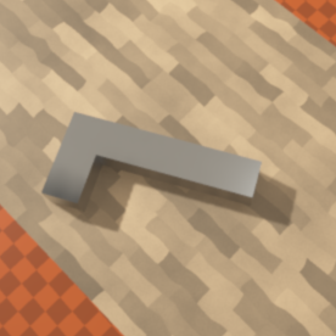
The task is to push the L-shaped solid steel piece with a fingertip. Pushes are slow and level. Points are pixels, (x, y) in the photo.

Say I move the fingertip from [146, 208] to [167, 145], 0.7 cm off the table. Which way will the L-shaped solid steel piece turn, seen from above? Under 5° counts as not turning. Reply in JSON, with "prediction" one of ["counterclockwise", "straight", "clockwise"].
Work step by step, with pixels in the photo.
In the photo, it goes mostly up.
The center of mass is at [144, 162].
The push's line passes right of the center of mass.
Pushing up, right of the center of mass, turns it counterclockwise.
Answer: {"prediction": "counterclockwise"}
